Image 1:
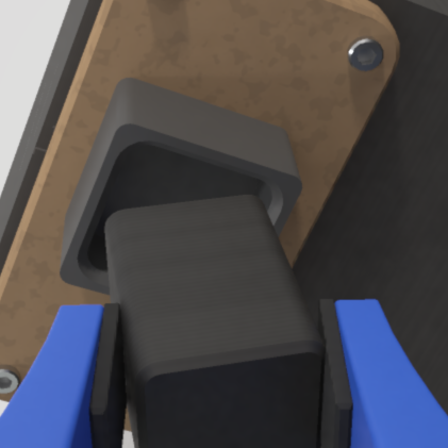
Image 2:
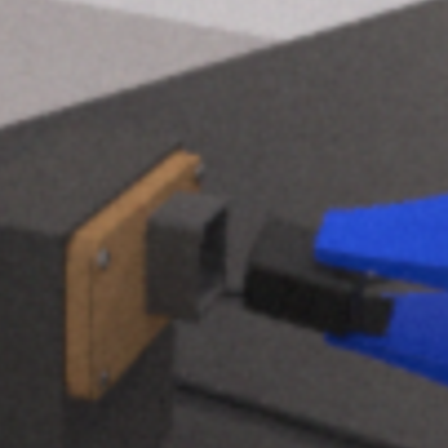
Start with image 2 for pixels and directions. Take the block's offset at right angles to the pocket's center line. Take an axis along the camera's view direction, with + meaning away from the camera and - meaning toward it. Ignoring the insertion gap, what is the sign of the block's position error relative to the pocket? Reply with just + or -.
+

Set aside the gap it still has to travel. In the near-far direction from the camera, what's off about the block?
It's too far from the camera.

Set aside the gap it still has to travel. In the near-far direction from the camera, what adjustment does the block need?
Move it nearer the camera.

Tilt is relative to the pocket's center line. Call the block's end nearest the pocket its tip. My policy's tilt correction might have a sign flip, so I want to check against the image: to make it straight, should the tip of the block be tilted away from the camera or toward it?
The tip should be tilted away from the camera.

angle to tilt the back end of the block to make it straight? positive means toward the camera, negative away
+3°

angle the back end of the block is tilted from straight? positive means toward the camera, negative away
-3°

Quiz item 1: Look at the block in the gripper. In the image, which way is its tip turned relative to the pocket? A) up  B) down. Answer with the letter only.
A

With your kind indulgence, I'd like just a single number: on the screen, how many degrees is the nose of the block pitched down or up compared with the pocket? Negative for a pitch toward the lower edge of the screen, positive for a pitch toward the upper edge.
+7°

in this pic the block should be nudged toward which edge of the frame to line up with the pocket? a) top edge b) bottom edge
b

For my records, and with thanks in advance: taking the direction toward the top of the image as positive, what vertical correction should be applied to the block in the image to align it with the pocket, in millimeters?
-1.2 mm
